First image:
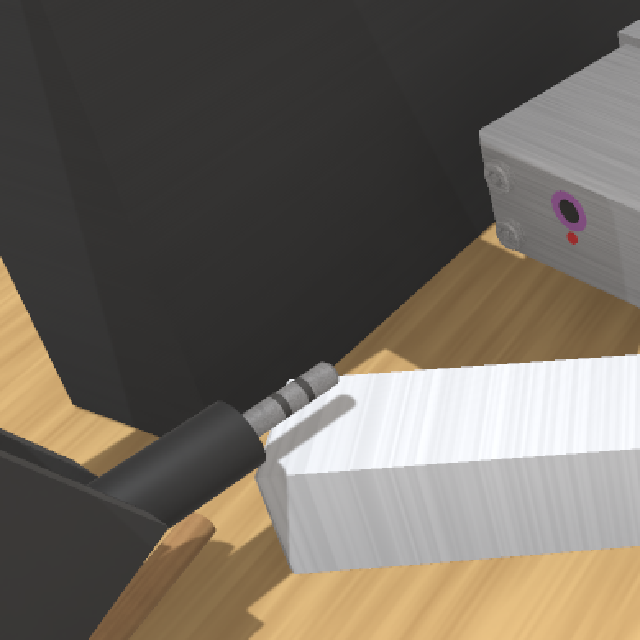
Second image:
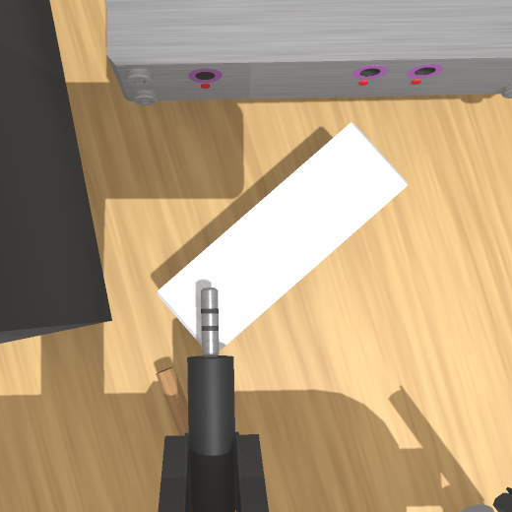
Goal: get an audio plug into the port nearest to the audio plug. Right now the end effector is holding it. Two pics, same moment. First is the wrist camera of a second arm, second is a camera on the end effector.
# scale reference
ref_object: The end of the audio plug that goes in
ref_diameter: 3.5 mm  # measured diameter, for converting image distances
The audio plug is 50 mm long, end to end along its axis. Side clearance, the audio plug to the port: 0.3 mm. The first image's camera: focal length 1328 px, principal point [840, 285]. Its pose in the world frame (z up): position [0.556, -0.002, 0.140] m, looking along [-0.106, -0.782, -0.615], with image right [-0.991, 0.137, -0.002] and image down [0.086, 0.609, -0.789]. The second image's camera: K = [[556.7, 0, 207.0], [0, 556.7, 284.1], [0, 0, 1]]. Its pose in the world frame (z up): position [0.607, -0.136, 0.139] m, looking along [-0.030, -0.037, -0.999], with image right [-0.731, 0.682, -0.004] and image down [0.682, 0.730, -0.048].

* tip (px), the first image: [332, 371]
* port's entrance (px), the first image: [569, 211]
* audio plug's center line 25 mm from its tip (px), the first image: [159, 486]
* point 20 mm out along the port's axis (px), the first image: [471, 278]
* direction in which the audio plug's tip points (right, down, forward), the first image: [0.56, -0.50, 0.66]
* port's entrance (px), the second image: [205, 75]
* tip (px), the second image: [209, 288]
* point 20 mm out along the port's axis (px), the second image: [207, 170]
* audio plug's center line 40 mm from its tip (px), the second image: [212, 488]
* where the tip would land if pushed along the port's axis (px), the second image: [205, 75]
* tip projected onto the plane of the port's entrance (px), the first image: [568, 209]
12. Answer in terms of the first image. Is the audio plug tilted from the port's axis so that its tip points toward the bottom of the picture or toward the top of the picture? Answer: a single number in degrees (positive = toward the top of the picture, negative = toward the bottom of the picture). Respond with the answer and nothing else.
-1
